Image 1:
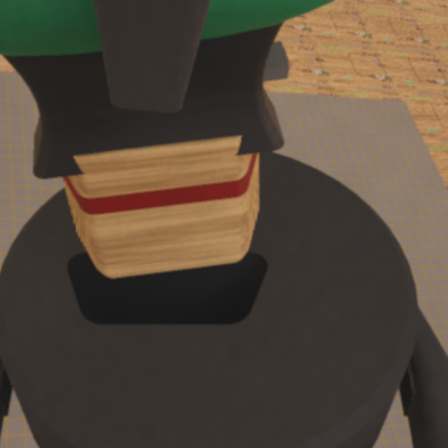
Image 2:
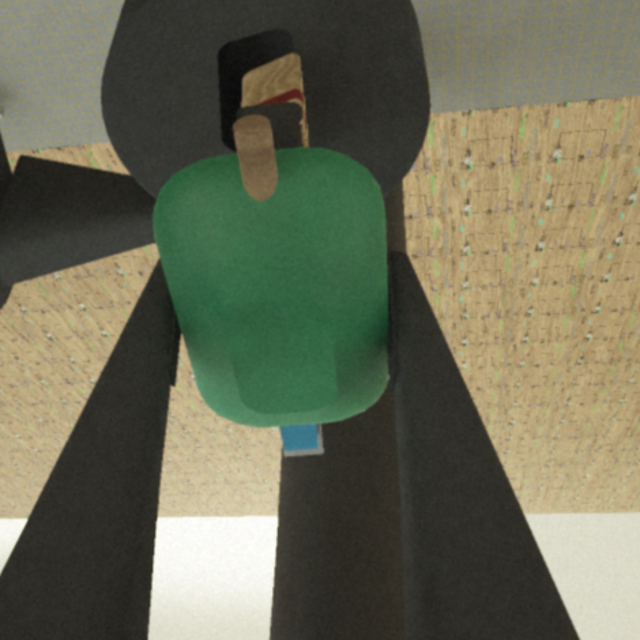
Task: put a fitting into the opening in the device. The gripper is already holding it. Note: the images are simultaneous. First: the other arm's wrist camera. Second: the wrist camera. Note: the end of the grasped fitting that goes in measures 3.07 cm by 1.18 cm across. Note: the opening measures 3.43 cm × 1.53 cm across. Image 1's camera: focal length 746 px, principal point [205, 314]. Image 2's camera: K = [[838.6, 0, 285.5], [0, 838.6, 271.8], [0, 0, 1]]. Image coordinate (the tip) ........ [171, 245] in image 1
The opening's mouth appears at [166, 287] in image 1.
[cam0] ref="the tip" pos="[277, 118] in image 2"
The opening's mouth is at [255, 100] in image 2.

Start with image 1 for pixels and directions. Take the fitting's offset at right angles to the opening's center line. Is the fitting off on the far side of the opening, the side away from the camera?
Yes

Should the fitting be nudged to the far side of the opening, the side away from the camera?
No

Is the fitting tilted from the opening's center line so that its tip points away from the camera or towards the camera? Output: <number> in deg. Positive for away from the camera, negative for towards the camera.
-3

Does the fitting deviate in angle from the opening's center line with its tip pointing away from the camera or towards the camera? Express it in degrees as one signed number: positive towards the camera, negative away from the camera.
3

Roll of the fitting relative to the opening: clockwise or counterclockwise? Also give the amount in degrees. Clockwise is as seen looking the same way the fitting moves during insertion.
Counterclockwise, 7°

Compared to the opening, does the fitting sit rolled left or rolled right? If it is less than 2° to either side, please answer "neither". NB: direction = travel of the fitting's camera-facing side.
Right

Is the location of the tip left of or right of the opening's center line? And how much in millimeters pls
Right, 1.2 mm

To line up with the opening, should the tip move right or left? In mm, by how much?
Left, 1.2 mm
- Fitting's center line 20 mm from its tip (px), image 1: [158, 149]
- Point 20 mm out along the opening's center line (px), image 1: [160, 201]
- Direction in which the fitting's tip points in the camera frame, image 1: [0.06, 0.62, 0.78]
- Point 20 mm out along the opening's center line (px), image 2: [250, 160]
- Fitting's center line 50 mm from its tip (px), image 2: [281, 288]
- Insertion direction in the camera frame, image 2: [0.02, -0.73, 0.68]
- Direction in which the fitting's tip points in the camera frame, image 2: [-0.02, -0.69, 0.72]
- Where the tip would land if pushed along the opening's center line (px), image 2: [278, 104]
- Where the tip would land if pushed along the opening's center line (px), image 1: [172, 264]

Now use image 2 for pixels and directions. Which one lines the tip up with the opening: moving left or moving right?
Left

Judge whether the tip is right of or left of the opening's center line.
Right
